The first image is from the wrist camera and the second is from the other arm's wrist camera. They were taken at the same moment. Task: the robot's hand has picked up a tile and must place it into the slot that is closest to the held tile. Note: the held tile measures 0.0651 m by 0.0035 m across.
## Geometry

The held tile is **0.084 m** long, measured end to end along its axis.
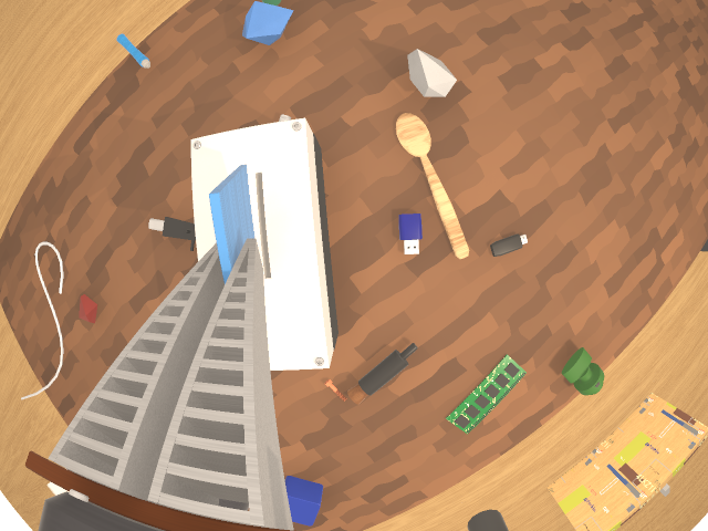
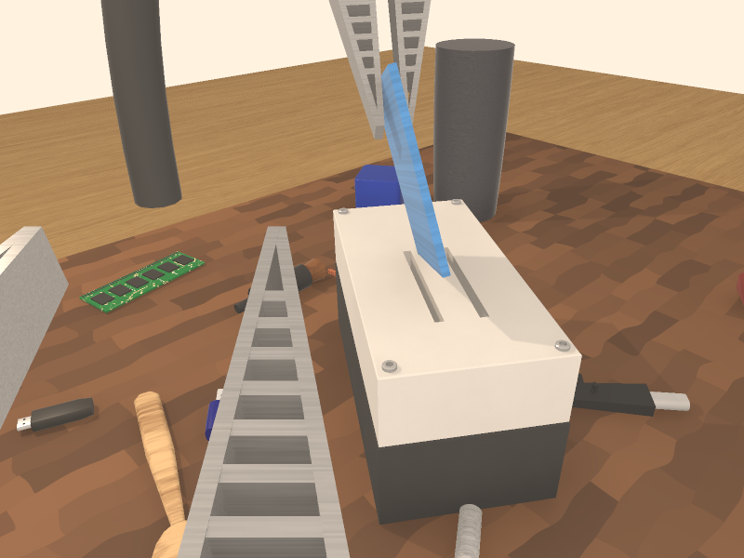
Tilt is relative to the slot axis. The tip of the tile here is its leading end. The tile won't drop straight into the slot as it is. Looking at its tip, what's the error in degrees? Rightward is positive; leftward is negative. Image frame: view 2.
+16°
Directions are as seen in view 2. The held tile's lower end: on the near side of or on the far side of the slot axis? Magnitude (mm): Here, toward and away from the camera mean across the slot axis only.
2 mm to the near side
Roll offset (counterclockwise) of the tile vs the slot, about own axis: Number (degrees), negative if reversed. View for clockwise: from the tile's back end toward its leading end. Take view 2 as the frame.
-2
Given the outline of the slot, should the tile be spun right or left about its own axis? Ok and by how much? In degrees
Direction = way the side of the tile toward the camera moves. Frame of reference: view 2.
2° right
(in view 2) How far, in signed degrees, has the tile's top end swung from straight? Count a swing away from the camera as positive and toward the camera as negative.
+16°
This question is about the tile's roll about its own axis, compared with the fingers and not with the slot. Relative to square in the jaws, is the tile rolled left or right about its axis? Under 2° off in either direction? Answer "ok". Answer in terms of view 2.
ok
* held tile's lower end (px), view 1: (249, 220)
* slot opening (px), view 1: (262, 225)
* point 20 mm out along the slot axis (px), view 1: (252, 224)
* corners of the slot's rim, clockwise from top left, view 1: (255, 173), (261, 172), (271, 278), (264, 278)
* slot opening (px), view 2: (421, 282)
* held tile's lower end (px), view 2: (432, 263)
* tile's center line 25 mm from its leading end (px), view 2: (418, 210)
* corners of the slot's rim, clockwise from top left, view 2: (402, 251), (410, 250), (444, 321), (434, 322)
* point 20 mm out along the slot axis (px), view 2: (422, 244)
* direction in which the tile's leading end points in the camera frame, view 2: [0.27, 0.94, 0.20]
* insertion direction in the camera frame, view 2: [0.02, 0.87, 0.50]
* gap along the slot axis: 12 mm
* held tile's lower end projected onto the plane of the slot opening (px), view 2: (431, 285)
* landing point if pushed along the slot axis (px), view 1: (255, 220)
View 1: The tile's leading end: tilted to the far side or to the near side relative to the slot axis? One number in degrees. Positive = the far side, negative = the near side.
+16
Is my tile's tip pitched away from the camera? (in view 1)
Yes.
